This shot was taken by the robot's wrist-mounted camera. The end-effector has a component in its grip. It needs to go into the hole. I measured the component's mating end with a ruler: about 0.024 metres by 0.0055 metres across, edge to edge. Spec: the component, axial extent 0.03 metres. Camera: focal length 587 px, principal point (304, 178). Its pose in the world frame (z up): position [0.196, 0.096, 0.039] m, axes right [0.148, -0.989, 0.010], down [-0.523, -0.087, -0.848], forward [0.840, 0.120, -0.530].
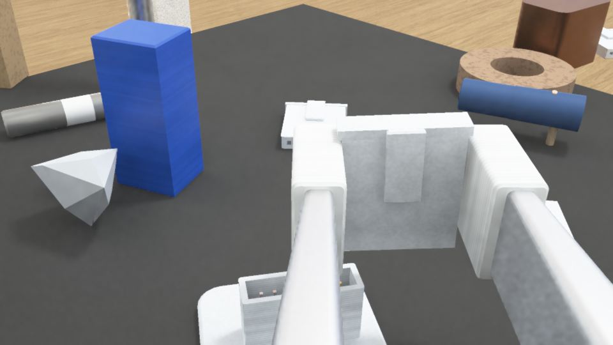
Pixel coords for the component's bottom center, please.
(396, 242)
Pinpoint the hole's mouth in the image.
(301, 282)
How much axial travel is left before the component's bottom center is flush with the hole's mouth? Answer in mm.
9.6 mm
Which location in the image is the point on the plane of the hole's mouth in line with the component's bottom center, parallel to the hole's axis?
(392, 275)
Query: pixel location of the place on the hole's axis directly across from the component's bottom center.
(301, 249)
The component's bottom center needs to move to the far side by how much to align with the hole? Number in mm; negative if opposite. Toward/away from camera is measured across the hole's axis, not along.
-4.8
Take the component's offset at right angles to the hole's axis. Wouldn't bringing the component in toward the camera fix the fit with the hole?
Yes
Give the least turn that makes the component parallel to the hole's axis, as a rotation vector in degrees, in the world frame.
[3, 1, 0]
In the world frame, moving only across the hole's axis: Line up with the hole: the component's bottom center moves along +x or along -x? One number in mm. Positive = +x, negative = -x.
-5.7
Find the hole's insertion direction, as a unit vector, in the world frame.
[0.00, 0.00, -1.00]
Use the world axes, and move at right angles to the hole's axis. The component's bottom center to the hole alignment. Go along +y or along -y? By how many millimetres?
20.2 mm +y
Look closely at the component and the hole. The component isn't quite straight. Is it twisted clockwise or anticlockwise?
clockwise
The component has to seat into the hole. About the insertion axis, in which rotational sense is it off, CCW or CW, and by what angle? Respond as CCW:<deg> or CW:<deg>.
CW:12
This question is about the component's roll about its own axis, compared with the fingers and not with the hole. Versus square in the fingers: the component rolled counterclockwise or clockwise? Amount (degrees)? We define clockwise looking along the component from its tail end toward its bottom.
0°
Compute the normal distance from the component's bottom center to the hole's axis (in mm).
21.0
